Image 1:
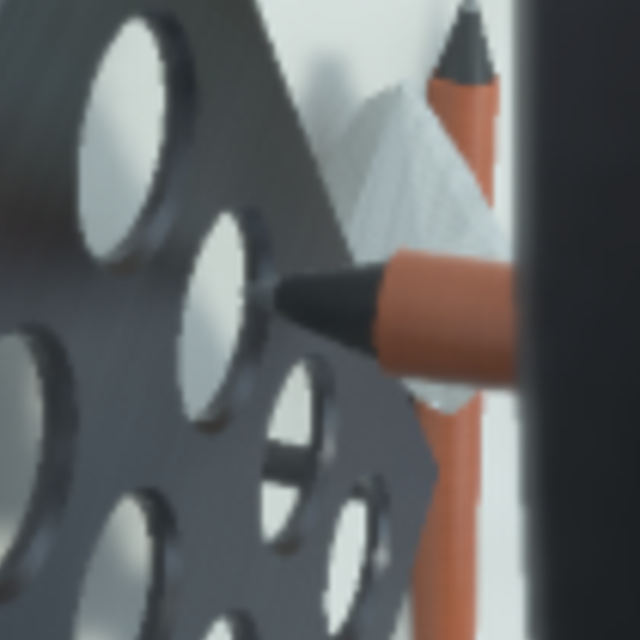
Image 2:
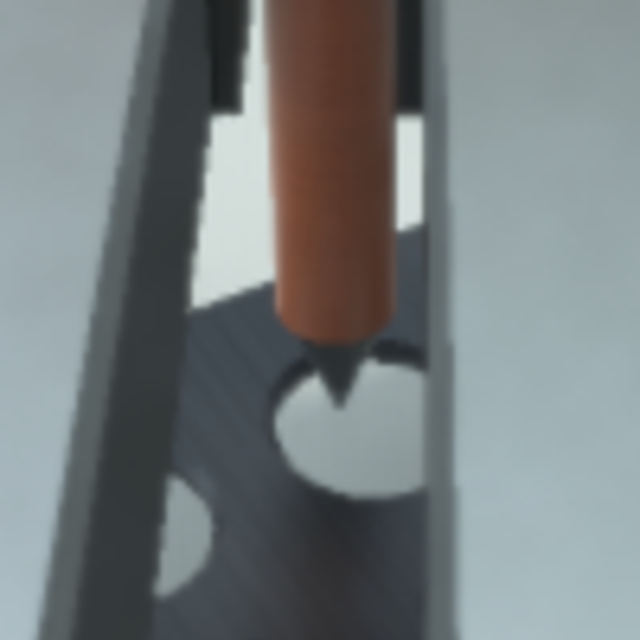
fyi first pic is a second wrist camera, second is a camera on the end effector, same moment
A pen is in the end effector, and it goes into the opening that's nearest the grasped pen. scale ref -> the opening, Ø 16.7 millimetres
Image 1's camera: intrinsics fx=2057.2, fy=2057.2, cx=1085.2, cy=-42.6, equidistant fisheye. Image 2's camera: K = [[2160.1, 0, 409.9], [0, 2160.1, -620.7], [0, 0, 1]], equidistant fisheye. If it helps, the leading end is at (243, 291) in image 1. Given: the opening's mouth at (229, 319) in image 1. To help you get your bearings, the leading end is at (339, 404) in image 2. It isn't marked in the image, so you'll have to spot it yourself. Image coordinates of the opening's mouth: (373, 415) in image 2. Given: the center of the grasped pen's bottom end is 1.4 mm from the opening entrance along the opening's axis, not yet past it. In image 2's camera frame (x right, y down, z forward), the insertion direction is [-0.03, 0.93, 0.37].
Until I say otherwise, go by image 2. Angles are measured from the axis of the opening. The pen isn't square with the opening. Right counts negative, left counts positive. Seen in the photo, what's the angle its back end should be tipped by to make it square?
-2°
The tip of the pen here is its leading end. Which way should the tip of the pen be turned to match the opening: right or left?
Left
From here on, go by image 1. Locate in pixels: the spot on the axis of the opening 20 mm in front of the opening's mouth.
(468, 367)
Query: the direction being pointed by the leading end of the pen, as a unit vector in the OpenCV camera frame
[-0.99, -0.10, -0.03]
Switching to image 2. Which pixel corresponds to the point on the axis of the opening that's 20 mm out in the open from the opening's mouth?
(378, 256)
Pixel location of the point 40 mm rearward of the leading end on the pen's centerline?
(329, 40)
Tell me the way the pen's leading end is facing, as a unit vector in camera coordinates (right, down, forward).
[0.00, 0.94, 0.33]
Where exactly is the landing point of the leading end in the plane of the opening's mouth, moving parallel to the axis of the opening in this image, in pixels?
(339, 414)
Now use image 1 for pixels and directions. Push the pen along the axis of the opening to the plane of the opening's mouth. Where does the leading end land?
(226, 287)
